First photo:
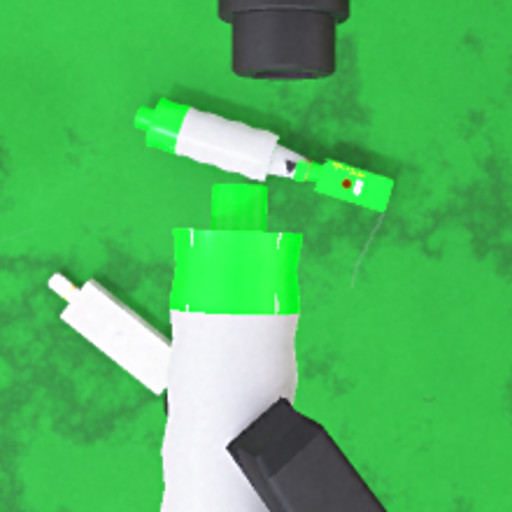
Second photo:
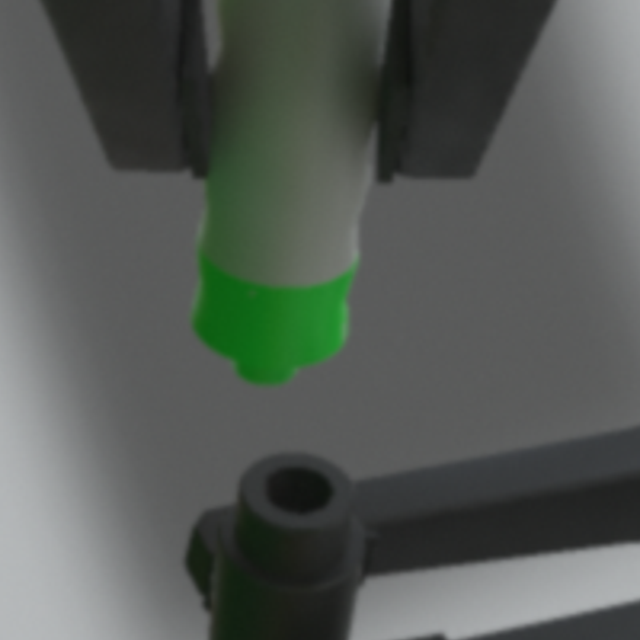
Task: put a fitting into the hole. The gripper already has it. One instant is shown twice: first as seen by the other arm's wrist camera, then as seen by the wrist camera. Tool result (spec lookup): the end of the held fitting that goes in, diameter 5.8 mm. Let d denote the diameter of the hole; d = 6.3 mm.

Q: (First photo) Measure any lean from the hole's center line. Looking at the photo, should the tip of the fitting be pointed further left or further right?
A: It should be pointed further left.
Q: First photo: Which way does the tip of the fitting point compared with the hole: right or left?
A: Right
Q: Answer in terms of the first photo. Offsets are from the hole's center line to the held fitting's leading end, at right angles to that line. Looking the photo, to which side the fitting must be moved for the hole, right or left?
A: Right
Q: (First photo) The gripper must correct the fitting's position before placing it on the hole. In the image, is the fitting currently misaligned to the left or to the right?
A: To the left
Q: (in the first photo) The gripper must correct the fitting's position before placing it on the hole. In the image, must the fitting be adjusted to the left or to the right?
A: To the right
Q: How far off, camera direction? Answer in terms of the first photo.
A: 3 mm too far from the camera.
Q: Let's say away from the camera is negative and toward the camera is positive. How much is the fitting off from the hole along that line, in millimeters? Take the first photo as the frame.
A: -3 mm
